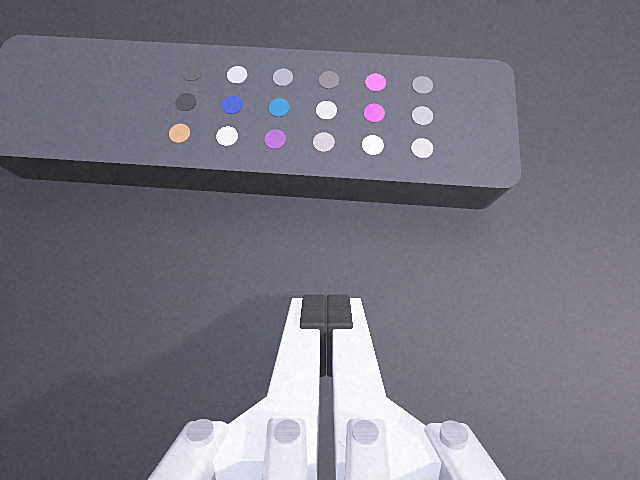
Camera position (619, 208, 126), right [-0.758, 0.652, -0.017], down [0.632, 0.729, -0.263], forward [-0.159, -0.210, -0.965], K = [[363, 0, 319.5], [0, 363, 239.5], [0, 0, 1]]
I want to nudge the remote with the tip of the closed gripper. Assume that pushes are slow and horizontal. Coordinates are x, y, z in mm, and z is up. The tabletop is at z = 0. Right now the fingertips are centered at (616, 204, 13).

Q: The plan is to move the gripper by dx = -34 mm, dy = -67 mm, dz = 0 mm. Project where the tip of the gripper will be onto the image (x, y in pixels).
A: (274, 109)

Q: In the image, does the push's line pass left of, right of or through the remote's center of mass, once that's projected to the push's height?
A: Right of it

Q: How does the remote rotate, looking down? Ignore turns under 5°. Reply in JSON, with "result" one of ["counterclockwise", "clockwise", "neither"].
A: {"result": "counterclockwise"}

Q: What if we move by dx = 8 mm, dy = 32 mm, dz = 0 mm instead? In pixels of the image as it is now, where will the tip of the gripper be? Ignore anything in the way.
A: (378, 425)

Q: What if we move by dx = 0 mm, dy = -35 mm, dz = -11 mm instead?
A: (261, 244)
